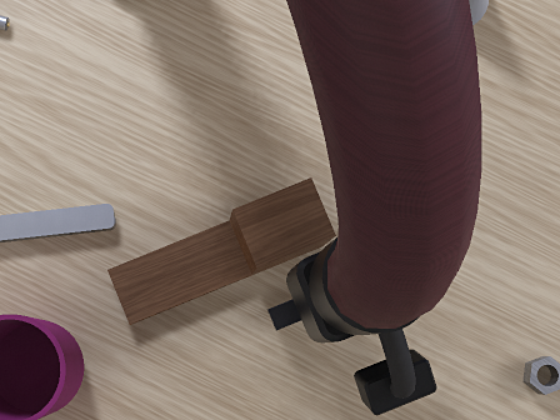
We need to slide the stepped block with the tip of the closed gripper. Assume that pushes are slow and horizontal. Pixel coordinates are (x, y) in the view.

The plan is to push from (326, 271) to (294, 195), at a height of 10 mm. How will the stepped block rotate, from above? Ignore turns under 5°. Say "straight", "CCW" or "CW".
CCW
